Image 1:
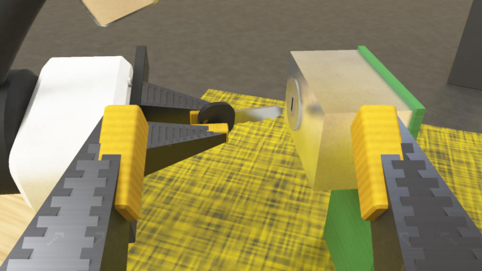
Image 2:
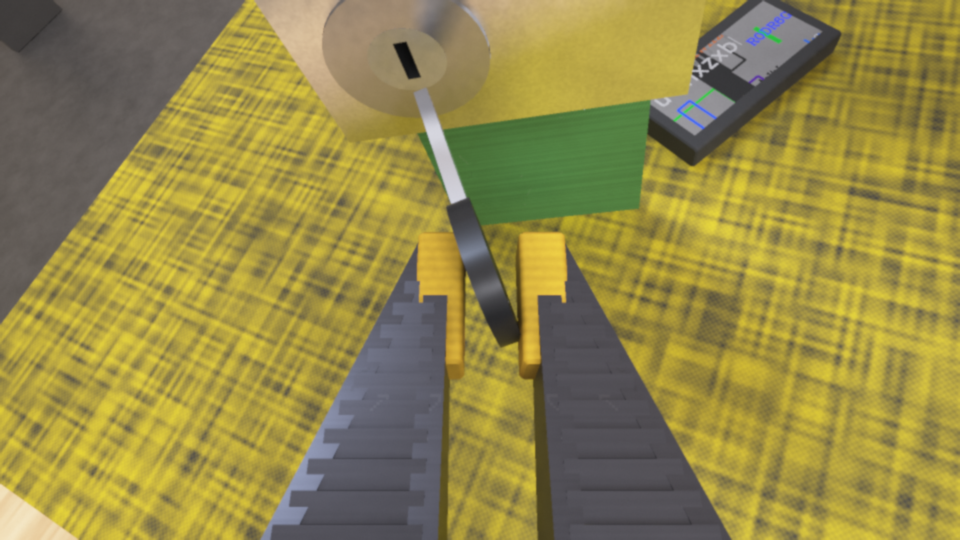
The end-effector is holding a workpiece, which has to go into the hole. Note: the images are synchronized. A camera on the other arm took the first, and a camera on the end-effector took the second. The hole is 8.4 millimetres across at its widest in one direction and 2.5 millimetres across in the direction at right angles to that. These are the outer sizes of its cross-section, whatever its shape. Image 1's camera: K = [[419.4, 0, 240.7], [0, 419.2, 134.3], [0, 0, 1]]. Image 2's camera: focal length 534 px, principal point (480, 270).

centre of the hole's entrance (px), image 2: (407, 61)
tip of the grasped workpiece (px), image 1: (281, 111)
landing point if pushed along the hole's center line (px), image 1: (292, 110)
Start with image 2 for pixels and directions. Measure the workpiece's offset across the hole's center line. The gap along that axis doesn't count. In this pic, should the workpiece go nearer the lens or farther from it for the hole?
Nearer
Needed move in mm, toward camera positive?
2 mm
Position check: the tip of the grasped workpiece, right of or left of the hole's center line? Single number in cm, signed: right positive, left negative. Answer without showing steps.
0.3
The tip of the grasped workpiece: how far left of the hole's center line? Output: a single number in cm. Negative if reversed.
-0.3
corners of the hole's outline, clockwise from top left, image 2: (392, 43), (406, 41), (421, 77), (408, 79)
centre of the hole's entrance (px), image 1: (292, 104)
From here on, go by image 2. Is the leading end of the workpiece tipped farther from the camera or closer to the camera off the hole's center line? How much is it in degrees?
11° farther
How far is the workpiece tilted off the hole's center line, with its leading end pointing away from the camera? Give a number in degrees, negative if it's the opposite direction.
11
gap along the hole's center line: 0.6 cm
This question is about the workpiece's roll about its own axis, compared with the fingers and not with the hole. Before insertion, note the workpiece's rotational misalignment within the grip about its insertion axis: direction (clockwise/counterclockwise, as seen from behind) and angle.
Counterclockwise, 14°
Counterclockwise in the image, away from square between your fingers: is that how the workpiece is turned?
Yes
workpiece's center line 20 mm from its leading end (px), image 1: (249, 115)
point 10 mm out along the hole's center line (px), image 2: (404, 103)
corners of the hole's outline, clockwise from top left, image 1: (292, 96), (293, 98), (292, 111), (291, 109)
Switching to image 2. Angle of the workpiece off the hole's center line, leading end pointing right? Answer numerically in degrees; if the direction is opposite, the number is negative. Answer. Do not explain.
-15
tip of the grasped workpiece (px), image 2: (423, 97)
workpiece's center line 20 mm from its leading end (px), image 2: (451, 176)
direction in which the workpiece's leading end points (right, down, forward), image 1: [0.91, -0.14, 0.39]
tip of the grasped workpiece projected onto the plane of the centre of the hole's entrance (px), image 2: (425, 70)
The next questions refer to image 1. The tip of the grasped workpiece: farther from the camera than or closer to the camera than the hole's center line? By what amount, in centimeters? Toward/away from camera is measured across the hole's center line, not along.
0.1 cm closer
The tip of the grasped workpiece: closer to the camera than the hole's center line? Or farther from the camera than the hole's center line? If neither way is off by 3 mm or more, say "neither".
neither
